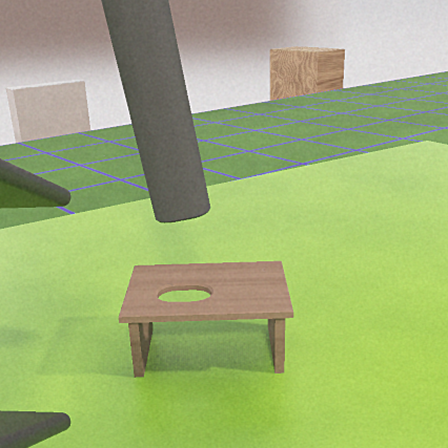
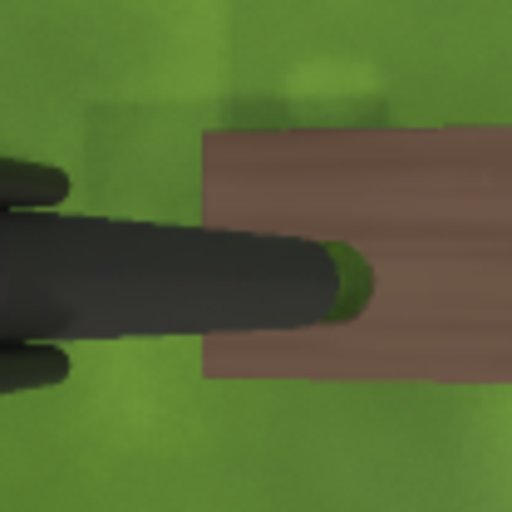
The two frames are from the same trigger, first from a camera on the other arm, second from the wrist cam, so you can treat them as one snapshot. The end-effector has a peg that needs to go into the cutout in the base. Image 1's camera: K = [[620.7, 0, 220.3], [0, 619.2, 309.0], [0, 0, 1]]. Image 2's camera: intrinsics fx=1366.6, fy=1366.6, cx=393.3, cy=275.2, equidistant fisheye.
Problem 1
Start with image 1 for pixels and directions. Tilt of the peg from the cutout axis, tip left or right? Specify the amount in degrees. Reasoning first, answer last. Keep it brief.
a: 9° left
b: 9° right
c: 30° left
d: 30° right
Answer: Tip at (183, 215)
50 mm back along its center line: (141, 30)
If it were straight, that would be at (171, 27)
The difference has a component of 30.3 px left
At about 3.93 px/mm, that's 30.3 / 3.93 = 7.7 mm
Its back end leans asin(7.7 / 50) = 9° that way, so its tip points right
Final answer: b
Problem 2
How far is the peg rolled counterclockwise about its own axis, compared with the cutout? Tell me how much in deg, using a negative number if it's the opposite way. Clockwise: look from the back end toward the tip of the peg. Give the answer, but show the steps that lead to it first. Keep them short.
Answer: Across its tip, its midline runs from (158, 219) to (208, 210)
Matched to the cutout, that would run from (158, 219) to (208, 210)
So it's rolled about 0°
Final answer: 0
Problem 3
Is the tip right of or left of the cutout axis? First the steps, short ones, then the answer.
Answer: Tip at (183, 215), cutout at (184, 291)
Gap along the axis ≈ 24.8 mm
Pushed straight in, it lands at (188, 291)
Its miss has a component of 4.0 px right
Scale that way ≈ 3.24 px/mm
Offset = 4.0 / 3.24 = 1.2 mm
Final answer: Right
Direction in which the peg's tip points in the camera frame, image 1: [0.19, 0.88, 0.43]
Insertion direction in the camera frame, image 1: [0.03, 0.89, 0.45]
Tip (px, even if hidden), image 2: (282, 282)
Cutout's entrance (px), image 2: (316, 281)
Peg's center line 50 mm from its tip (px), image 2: (82, 278)
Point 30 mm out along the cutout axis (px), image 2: (263, 282)
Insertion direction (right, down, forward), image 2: [0.17, 0.00, 0.98]
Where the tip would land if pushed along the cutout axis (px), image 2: (324, 282)
